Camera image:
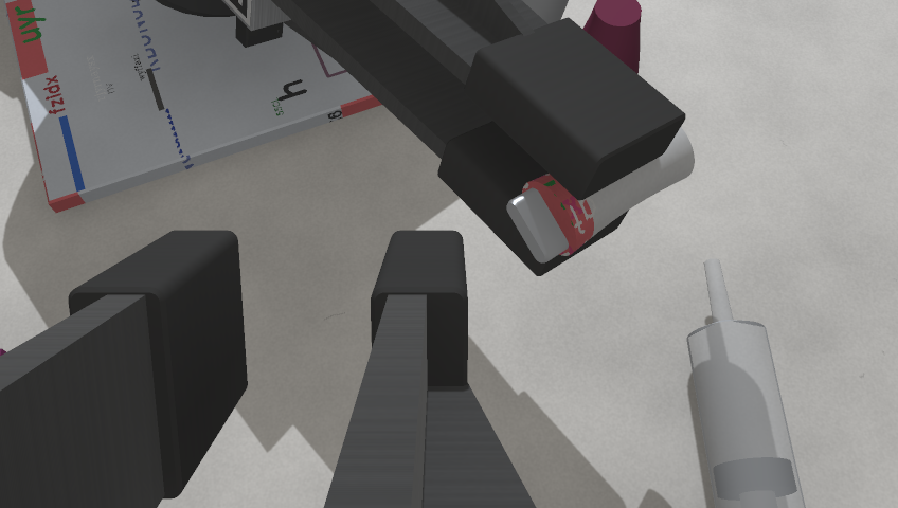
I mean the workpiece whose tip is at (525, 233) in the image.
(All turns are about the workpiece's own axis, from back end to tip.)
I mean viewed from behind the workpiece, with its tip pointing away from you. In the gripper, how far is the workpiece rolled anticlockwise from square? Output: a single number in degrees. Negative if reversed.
25
